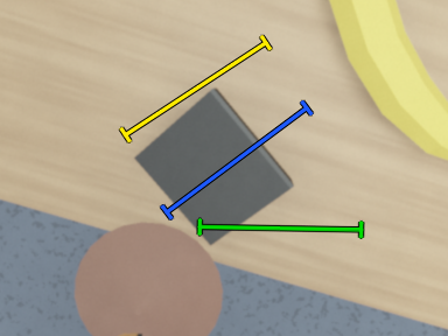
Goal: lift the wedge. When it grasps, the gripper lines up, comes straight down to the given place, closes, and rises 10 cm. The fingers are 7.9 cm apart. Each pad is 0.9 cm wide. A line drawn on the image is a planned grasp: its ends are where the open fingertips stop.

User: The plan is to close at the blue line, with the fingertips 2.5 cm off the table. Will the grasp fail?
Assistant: Yes
